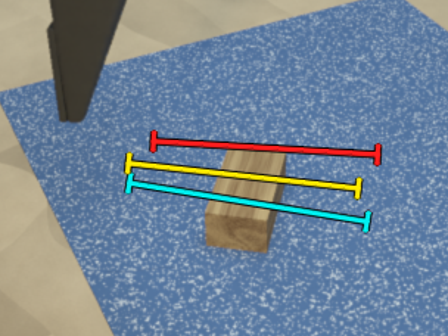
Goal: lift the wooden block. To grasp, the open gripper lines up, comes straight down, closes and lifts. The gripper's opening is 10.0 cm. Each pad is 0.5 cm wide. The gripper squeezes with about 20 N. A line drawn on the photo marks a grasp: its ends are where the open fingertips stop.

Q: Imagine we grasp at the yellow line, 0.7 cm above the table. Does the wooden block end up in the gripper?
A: Yes.
